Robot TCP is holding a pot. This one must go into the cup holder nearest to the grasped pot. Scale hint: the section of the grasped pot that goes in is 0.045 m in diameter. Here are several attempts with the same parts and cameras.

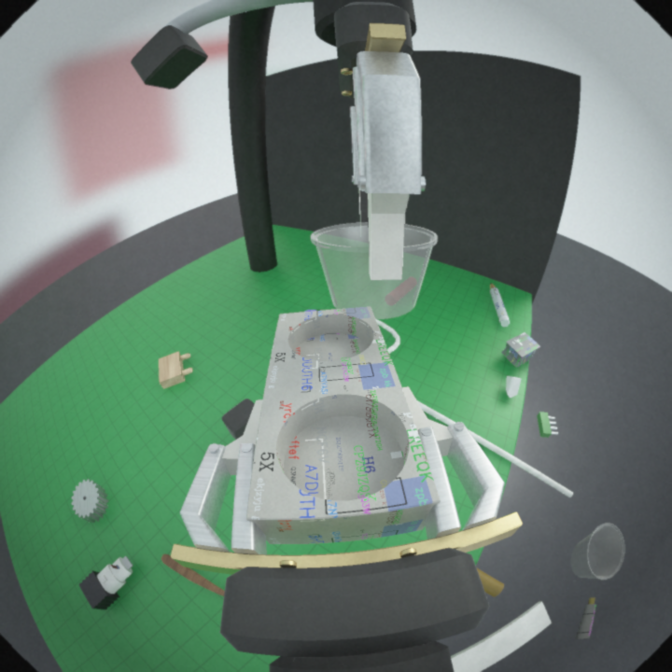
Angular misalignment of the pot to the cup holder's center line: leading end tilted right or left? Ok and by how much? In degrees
0°

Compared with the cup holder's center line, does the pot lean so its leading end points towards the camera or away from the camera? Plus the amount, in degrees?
0°

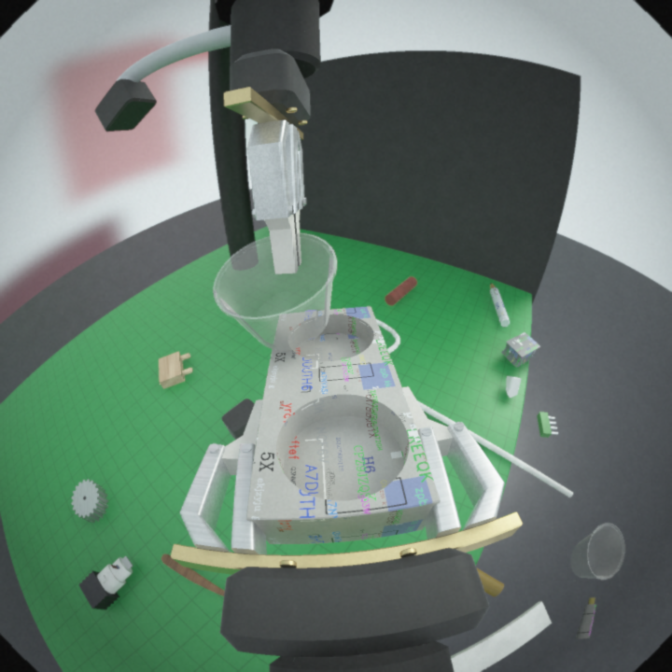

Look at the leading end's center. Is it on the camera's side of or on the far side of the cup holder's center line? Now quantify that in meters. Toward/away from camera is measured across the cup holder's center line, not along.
far side, 0.0047 m

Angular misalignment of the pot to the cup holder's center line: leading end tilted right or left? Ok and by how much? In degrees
right, 7°

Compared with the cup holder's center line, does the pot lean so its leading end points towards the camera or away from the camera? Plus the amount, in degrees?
away, 21°
